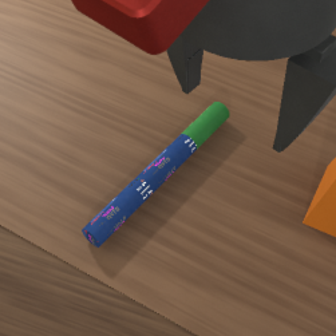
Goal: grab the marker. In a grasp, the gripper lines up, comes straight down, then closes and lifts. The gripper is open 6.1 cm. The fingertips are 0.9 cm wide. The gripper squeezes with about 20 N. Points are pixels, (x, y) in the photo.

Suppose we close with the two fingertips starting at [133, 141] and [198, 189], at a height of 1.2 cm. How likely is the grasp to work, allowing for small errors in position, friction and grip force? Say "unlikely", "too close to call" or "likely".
too close to call
